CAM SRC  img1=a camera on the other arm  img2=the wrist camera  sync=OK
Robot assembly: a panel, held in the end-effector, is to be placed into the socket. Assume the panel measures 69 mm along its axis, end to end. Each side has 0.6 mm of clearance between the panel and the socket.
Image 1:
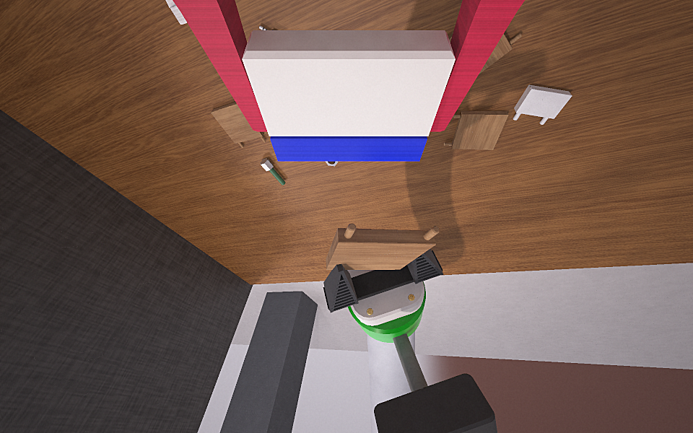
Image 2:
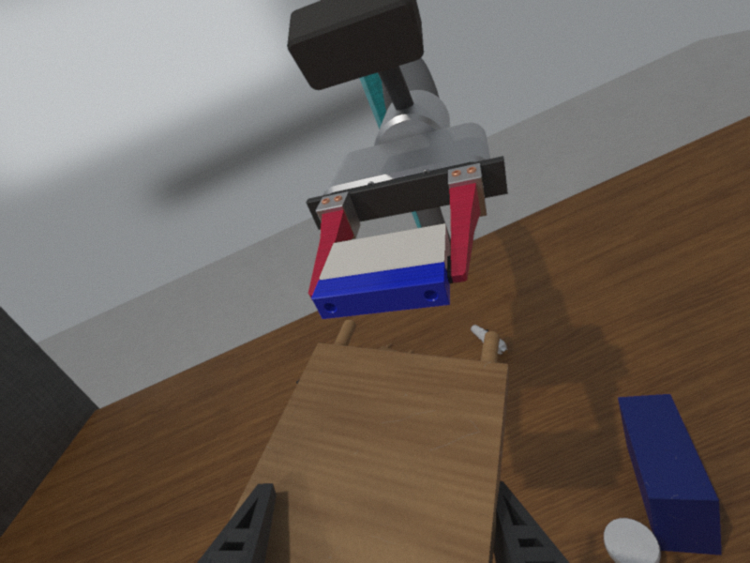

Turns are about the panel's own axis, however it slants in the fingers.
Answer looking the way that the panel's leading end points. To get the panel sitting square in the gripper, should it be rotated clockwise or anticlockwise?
clockwise
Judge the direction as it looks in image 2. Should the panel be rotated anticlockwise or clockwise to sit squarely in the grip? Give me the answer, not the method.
clockwise
